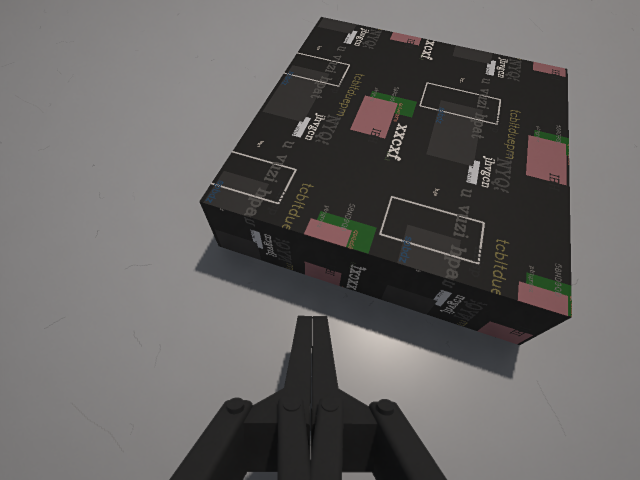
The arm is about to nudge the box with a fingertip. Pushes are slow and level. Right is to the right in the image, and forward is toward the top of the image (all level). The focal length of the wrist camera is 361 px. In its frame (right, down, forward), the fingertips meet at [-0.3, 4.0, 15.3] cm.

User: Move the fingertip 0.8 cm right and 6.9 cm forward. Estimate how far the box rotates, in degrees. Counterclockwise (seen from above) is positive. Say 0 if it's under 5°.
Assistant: -11

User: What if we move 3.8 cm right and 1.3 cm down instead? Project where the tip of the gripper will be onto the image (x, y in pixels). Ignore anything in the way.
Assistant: [395, 342]
